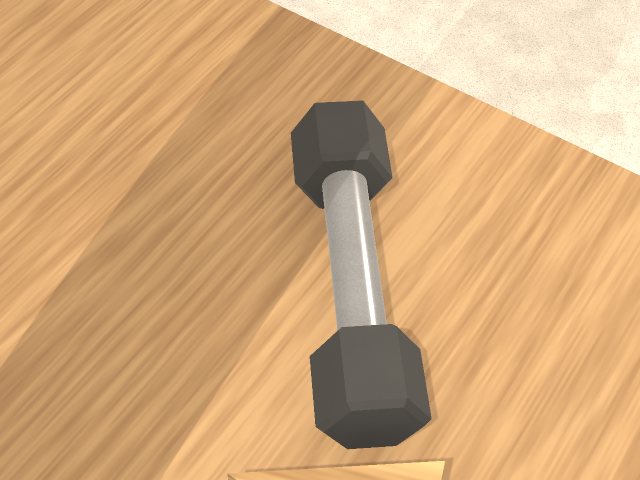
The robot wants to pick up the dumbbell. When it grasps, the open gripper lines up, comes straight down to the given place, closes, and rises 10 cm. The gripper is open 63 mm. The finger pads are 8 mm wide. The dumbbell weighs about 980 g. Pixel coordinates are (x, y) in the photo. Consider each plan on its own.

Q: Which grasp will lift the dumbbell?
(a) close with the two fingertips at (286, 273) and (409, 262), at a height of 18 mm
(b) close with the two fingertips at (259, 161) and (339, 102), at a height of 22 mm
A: (a)

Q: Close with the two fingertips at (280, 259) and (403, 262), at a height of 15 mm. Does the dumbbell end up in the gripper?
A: Yes.

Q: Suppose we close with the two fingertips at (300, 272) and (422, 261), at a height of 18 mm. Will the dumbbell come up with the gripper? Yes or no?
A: Yes

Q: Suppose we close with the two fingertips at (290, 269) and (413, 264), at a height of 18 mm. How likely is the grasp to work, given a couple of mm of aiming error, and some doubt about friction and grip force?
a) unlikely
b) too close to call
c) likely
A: c

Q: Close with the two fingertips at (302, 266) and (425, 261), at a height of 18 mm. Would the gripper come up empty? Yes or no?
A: No
